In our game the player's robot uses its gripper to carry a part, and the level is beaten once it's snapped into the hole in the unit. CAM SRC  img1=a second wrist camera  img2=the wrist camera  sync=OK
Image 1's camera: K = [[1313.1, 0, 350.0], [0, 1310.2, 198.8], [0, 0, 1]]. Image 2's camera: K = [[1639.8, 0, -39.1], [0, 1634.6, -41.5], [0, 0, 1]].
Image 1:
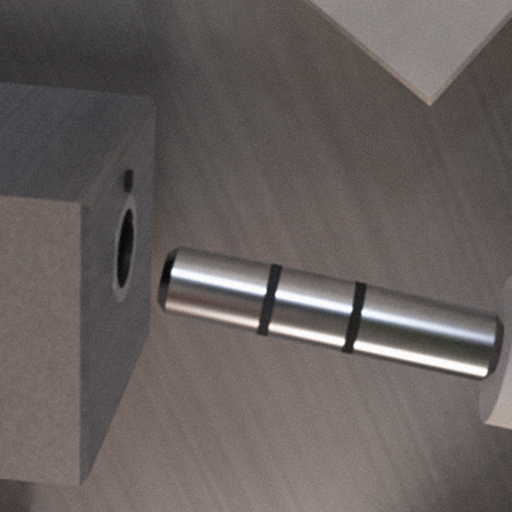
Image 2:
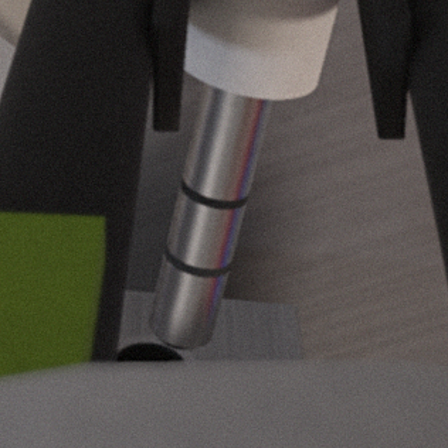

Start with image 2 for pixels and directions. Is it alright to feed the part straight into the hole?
Not yet. Swing the part's rear end 7 degrees left, pivoting on its tip. Shift the part 2.5 mm left. Then guide it straight in.
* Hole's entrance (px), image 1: (125, 248)
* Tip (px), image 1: (163, 277)
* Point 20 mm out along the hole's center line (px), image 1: (355, 270)
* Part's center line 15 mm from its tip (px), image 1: (331, 313)
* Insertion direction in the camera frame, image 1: [-1.00, -0.09, 0.02]
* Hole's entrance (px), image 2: (150, 363)
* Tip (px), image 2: (178, 336)
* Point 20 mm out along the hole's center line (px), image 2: (164, 186)
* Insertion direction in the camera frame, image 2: [-0.02, 0.93, 0.37]
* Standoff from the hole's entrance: 3.4 mm
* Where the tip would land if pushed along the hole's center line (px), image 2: (175, 364)
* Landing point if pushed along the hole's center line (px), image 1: (125, 273)
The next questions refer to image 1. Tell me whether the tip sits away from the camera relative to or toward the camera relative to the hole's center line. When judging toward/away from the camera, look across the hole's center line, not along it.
Away
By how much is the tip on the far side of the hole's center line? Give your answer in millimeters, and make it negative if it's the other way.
+1.3
